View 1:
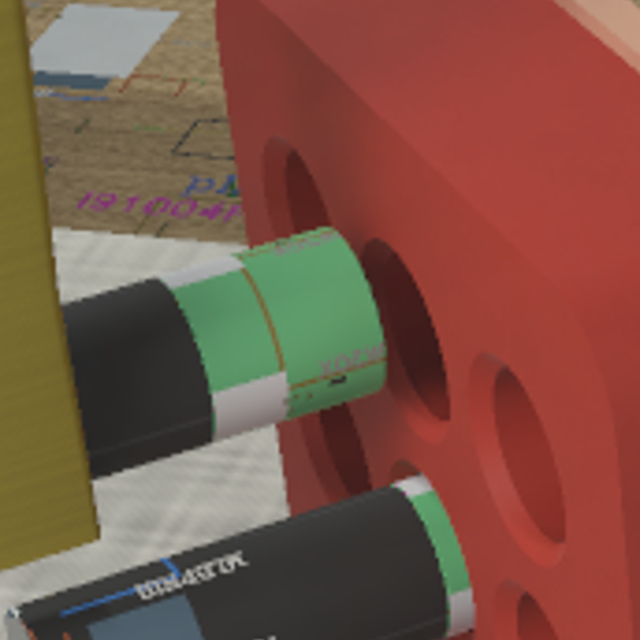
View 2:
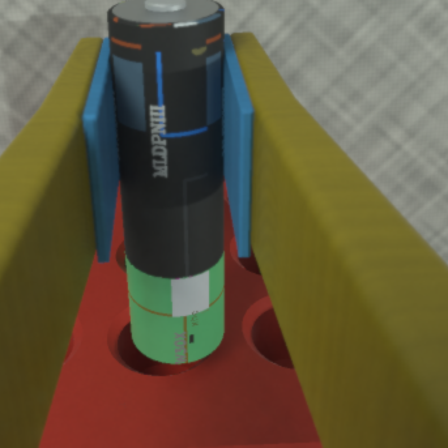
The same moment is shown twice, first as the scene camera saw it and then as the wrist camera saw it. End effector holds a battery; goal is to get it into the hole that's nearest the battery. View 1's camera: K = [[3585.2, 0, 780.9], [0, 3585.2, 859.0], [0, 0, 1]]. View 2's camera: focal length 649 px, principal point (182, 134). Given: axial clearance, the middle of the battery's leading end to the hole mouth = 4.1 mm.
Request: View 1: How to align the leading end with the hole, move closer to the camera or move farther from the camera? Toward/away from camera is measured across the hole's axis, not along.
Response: Closer
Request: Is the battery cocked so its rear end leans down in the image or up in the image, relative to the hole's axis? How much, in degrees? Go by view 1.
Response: 0.0°
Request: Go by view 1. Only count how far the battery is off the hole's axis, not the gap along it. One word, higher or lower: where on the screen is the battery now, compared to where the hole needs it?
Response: higher
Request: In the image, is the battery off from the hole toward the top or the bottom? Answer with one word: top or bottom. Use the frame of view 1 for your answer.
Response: top
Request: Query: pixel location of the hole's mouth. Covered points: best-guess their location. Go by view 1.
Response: (404, 341)
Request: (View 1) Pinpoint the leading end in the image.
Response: (353, 309)
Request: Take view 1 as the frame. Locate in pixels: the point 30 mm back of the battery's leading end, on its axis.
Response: (90, 389)
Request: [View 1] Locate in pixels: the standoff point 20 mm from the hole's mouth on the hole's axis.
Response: (232, 395)
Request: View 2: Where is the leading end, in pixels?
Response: (177, 330)
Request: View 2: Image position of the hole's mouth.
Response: (162, 333)
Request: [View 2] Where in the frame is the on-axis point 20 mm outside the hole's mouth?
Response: (158, 254)
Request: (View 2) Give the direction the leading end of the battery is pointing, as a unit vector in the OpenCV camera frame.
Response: [0.03, 0.90, 0.43]
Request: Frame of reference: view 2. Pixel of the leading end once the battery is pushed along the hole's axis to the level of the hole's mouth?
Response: (178, 346)
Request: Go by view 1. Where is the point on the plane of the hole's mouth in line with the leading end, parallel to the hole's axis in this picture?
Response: (388, 298)
